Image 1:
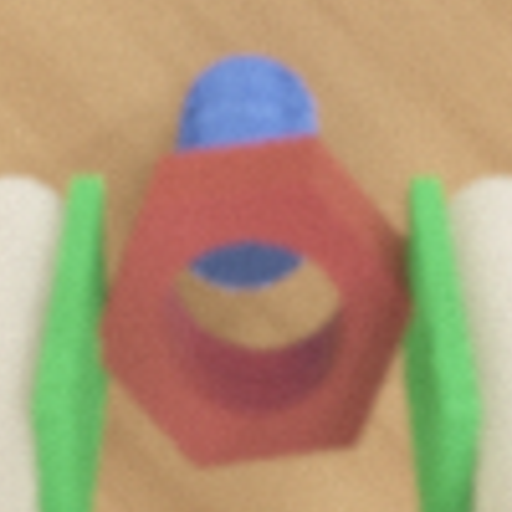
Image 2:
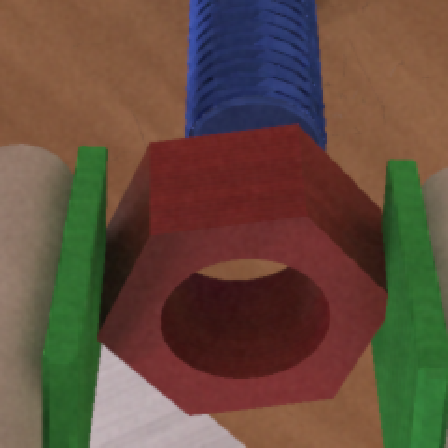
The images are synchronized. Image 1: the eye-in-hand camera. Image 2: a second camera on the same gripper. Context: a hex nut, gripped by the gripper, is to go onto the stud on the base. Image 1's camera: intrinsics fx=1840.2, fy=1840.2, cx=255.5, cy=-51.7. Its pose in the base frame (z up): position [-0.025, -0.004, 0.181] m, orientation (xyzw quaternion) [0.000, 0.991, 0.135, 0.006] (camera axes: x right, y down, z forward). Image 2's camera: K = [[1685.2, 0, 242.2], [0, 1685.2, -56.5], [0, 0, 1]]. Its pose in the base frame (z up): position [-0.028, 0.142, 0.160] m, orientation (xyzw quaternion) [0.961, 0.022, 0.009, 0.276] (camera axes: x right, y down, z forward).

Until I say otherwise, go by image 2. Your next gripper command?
Tilt the hex nut's rear end 2.2 degrees left and 2.3 degrees toward the camera, pivoting on its leading end. Shift the hex nut 1.4 mm right. Then push it straight on.
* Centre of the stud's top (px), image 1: (243, 222)
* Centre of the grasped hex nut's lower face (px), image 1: (259, 267)
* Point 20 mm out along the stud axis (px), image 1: (237, 348)
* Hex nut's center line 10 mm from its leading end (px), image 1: (252, 327)
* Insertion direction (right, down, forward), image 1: [0.01, -0.27, 0.96]
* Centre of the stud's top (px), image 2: (255, 156)
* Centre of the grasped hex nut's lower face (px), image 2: (239, 223)
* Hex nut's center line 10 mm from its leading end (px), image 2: (245, 318)
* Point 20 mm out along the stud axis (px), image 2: (258, 332)
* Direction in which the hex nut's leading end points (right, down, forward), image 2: [-0.04, -0.56, 0.83]
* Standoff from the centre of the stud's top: 8.1 mm
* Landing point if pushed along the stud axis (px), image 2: (239, 157)
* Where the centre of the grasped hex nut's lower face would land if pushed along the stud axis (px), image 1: (260, 221)
